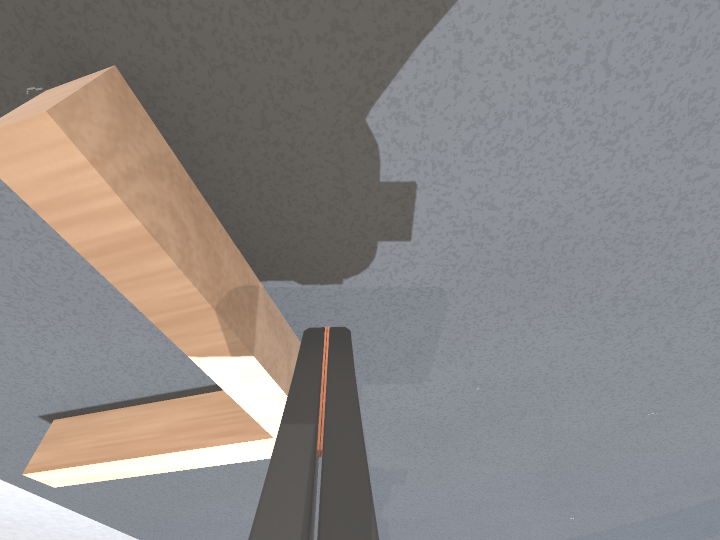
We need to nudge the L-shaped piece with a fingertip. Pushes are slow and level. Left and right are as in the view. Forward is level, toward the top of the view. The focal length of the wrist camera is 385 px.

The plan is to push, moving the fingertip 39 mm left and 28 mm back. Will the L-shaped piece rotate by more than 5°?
No.
